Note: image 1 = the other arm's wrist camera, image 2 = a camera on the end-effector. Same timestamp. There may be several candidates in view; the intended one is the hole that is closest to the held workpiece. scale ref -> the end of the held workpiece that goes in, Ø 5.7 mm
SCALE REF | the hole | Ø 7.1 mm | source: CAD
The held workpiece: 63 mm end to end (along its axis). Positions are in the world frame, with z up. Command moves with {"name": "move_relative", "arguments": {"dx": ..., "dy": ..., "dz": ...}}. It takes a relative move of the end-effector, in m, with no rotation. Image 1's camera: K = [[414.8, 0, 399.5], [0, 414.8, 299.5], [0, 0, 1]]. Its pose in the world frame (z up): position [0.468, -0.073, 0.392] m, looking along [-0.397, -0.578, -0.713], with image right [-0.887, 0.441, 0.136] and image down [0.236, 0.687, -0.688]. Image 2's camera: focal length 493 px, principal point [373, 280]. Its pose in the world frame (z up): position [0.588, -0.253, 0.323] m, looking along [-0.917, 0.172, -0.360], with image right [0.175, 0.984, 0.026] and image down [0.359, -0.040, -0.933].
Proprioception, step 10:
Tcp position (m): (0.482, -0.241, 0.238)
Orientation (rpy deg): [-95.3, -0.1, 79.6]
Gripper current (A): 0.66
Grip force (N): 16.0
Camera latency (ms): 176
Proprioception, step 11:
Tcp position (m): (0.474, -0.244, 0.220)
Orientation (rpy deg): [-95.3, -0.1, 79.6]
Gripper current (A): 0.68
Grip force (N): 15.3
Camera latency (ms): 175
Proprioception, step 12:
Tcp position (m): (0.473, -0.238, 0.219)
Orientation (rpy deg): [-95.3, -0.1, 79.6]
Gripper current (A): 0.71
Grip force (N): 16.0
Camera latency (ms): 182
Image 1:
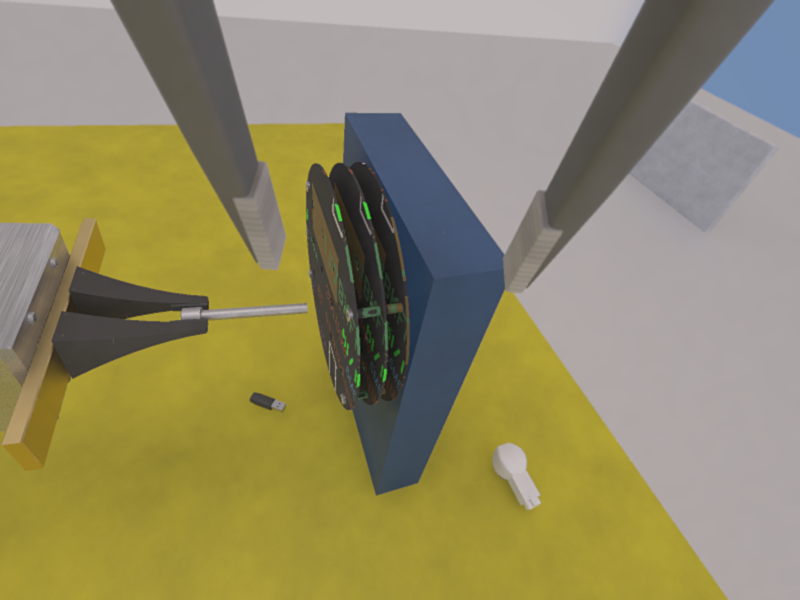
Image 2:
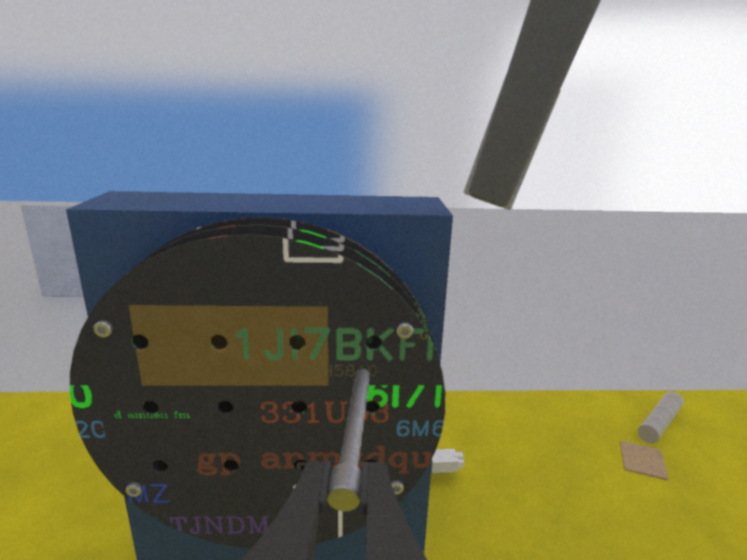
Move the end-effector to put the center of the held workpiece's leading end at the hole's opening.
{"name": "move_relative", "arguments": {"dx": -0.019, "dy": 0.008, "dz": 0.003}}
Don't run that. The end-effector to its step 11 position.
{"name": "move_relative", "arguments": {"dx": 0.001, "dy": -0.006, "dz": 0.001}}
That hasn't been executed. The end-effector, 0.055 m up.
{"name": "move_relative", "arguments": {"dx": 0.000, "dy": 0.000, "dz": 0.055}}
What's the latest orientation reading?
[-95.3, -0.1, 79.6]
